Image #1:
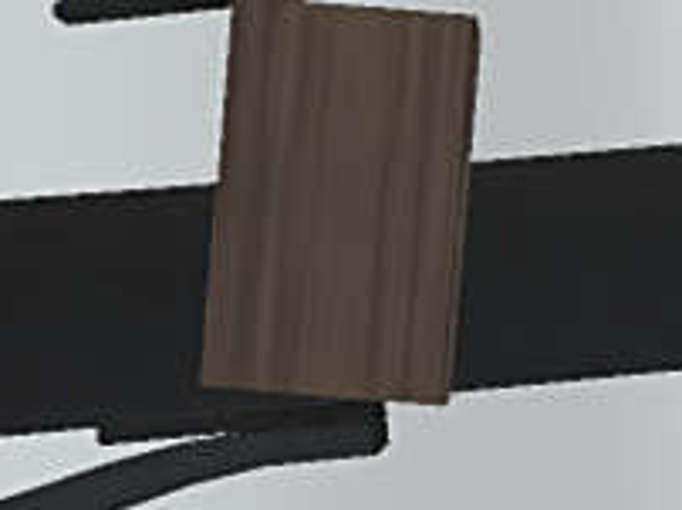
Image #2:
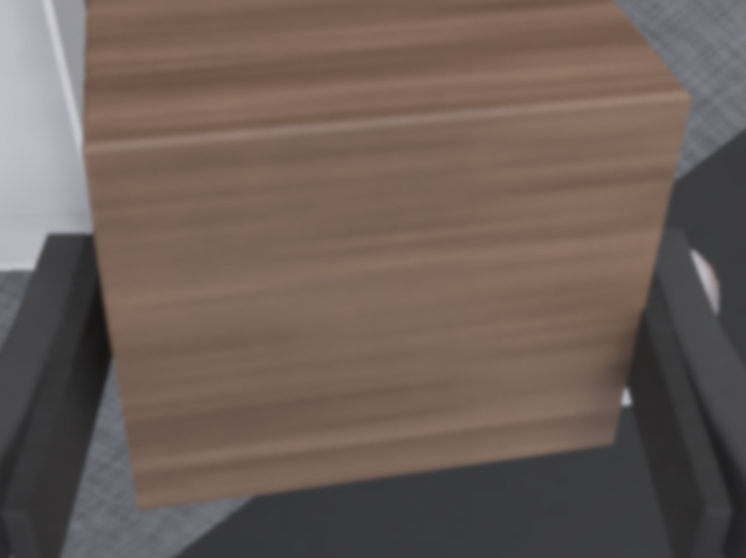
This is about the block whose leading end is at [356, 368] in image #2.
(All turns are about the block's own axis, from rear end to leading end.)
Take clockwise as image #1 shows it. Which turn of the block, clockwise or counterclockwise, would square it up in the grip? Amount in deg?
counterclockwise, 11°
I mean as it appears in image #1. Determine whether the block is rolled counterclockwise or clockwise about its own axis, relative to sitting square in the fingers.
clockwise
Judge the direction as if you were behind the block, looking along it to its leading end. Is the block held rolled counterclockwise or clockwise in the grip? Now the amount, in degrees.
counterclockwise, 11°
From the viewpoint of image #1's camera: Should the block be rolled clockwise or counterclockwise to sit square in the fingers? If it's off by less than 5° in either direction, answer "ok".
counterclockwise
